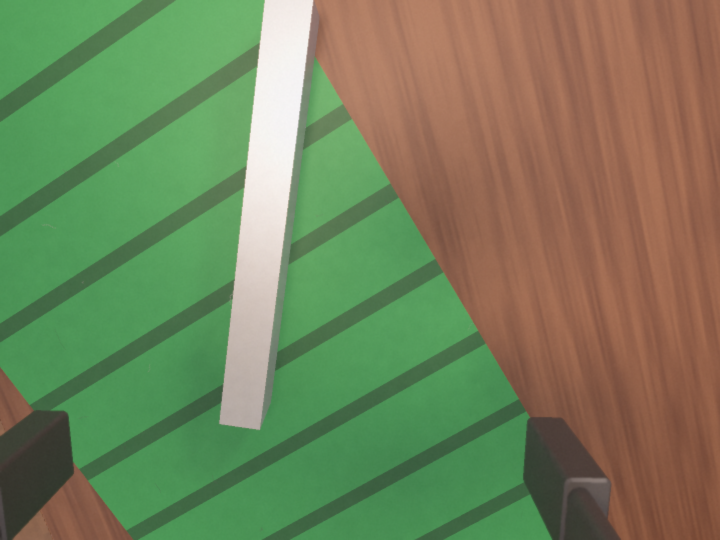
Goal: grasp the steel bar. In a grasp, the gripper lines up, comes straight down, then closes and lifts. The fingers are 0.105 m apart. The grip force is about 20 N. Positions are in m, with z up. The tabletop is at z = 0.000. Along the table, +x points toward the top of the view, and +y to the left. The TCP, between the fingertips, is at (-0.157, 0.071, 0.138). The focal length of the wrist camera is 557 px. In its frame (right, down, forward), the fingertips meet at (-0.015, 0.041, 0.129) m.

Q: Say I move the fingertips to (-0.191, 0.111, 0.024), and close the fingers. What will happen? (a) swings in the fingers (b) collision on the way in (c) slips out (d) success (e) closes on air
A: a

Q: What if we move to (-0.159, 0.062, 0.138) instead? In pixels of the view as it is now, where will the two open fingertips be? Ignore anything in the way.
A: (112, 452) and (563, 459)

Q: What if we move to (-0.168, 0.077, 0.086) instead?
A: (137, 395) and (458, 399)
